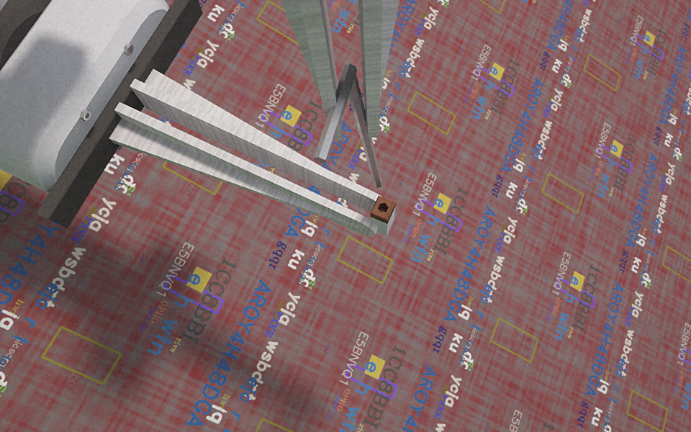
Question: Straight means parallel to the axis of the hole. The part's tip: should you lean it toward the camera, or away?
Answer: away
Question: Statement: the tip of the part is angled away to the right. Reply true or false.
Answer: true
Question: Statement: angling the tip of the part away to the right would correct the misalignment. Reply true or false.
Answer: false
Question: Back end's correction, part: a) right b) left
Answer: a
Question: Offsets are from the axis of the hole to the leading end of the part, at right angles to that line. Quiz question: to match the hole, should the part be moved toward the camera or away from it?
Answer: Toward it
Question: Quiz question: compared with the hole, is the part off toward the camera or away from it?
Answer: Away from it
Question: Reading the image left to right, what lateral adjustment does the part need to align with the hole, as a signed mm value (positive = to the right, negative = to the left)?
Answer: +2.0 mm
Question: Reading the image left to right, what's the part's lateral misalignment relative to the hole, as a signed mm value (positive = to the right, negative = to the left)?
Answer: -2.0 mm
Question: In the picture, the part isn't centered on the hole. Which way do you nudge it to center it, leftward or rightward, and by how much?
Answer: Rightward, 2.0 mm
